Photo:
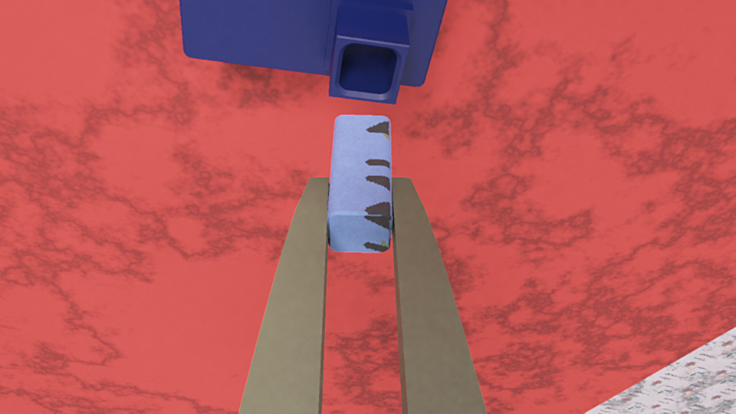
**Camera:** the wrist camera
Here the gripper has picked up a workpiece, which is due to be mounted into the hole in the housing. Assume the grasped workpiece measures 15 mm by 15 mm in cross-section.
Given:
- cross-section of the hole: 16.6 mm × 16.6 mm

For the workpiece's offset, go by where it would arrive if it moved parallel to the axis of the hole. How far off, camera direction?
1 mm too far from the camera.

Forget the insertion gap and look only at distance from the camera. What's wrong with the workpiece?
Too far from the camera.

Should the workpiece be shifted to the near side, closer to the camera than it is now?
Yes

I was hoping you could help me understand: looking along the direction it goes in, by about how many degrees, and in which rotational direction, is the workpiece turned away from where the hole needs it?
8.3° counterclockwise

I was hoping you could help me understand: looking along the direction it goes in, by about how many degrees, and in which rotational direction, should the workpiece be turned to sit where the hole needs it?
8.3° clockwise

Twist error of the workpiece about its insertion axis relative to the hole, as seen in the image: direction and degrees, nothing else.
counterclockwise 8.3°

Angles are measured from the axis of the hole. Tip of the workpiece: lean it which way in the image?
Left

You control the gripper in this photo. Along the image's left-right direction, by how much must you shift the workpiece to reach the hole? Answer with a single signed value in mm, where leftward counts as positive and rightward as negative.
-2 mm

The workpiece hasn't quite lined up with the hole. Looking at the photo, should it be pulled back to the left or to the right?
It should be pulled back to the right.

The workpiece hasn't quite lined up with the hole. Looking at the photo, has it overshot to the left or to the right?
It has overshot to the left.
